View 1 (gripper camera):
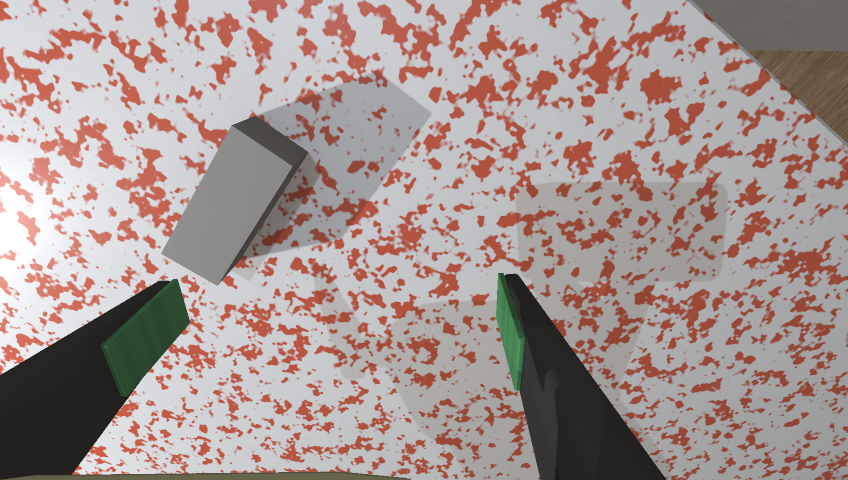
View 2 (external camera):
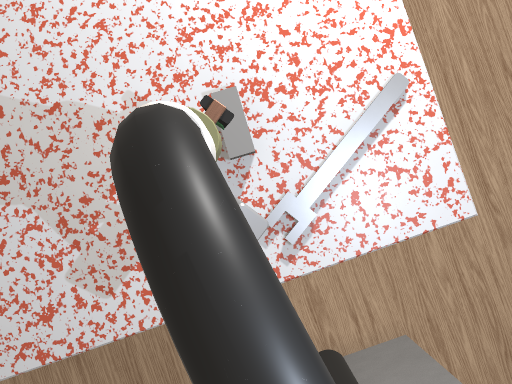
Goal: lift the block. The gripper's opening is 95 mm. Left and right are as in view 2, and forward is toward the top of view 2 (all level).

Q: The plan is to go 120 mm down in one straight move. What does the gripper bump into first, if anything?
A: The block
